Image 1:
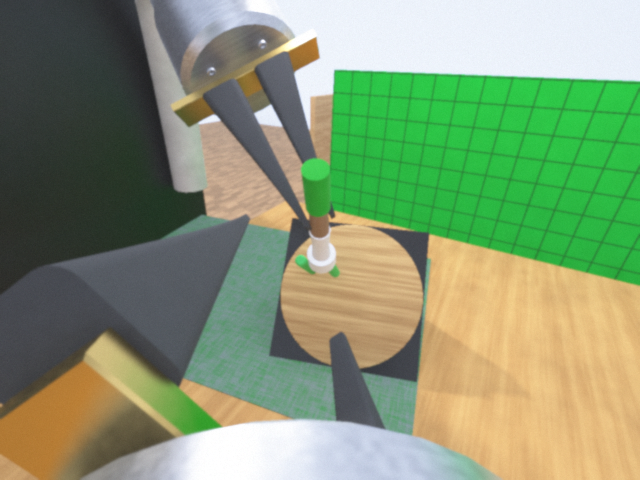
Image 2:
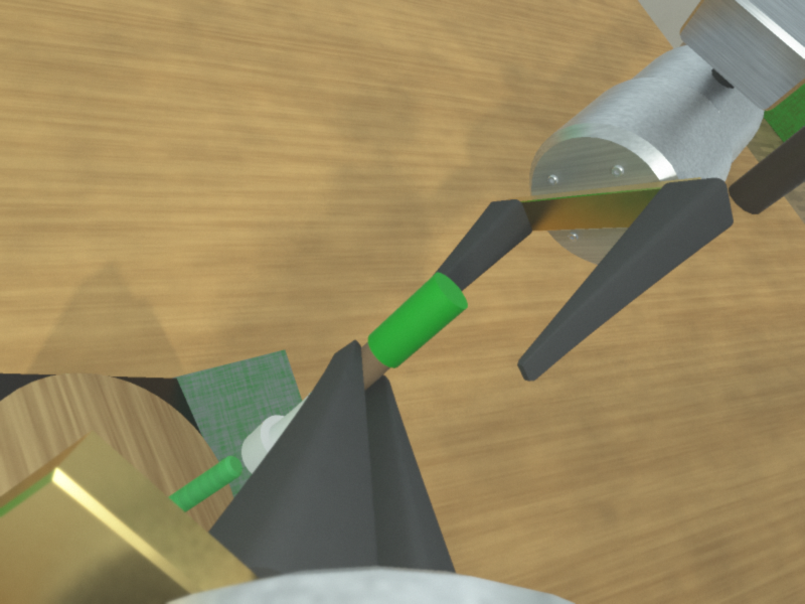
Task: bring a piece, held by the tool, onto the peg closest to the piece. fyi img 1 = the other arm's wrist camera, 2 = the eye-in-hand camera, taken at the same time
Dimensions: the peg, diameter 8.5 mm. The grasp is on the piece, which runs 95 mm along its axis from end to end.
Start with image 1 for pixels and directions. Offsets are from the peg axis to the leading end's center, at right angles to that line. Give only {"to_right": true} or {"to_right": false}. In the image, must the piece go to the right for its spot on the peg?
{"to_right": true}
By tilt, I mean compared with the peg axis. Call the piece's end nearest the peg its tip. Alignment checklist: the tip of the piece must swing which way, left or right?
right
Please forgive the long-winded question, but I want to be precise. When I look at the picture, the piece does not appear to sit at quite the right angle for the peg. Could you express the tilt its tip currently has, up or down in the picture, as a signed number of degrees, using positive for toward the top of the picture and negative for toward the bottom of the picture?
-18°
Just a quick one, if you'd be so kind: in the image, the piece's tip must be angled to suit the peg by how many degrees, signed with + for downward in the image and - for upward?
-18°
